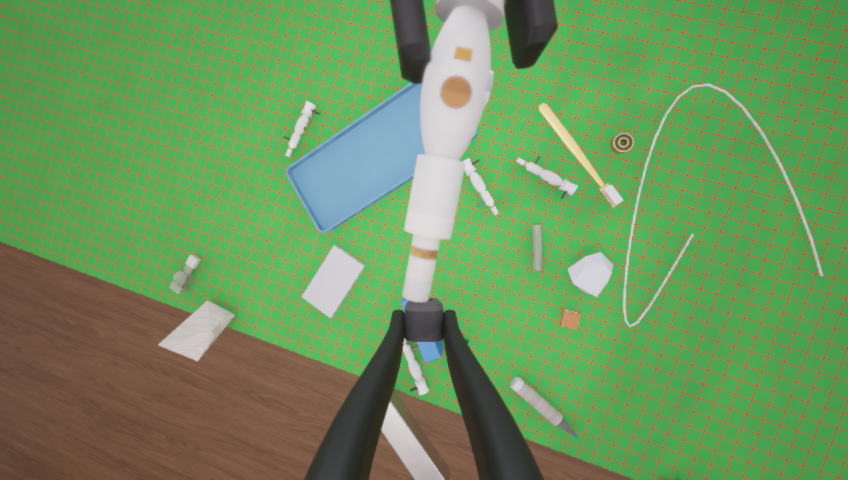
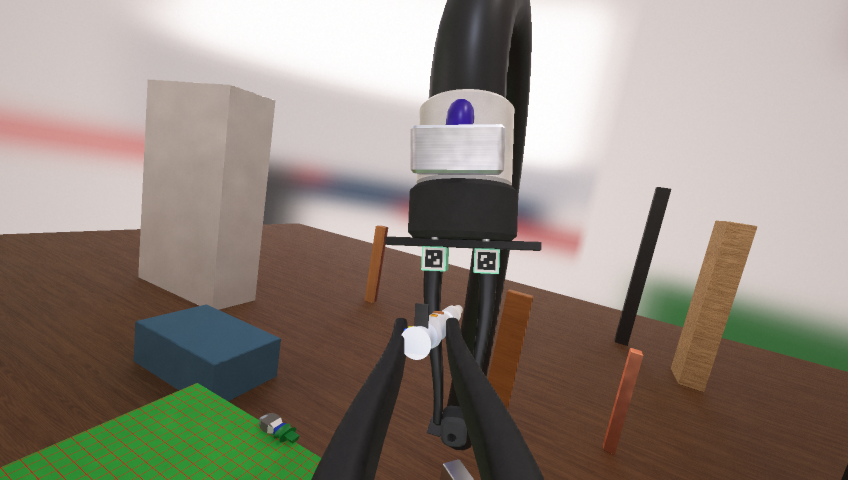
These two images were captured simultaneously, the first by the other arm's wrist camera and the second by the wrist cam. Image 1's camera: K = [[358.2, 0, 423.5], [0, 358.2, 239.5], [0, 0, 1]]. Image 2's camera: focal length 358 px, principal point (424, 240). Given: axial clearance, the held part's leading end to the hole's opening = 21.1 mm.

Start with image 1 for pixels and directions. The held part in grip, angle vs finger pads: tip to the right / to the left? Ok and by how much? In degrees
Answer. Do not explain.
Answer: left, 19°
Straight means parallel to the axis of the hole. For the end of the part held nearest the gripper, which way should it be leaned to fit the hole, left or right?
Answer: left
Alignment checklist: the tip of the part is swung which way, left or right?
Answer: left
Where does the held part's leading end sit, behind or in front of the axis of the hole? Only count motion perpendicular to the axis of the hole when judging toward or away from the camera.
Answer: in front
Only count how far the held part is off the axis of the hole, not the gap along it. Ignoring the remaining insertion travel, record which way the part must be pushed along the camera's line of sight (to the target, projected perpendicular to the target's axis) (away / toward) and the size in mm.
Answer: Away, 95.5 mm
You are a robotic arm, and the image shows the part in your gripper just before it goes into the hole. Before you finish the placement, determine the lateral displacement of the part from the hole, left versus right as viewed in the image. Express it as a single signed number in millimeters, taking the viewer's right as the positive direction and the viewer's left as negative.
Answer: -3.2 mm
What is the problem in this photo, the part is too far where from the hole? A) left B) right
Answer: A
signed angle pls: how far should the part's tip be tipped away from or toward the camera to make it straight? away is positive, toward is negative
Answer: -5°
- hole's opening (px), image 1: (426, 299)
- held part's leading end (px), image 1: (415, 297)
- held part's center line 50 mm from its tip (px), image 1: (462, 51)
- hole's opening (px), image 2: (451, 438)
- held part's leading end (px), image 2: (458, 309)
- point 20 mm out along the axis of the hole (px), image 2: (448, 458)
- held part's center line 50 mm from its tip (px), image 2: (432, 330)
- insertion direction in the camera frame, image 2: [0.15, -0.09, 0.98]
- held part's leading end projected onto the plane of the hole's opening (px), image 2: (460, 300)
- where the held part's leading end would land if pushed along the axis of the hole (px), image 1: (415, 395)
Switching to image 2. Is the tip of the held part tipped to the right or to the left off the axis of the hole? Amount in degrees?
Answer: right, 11°
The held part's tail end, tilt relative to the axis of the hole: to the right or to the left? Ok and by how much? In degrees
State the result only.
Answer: left, 11°
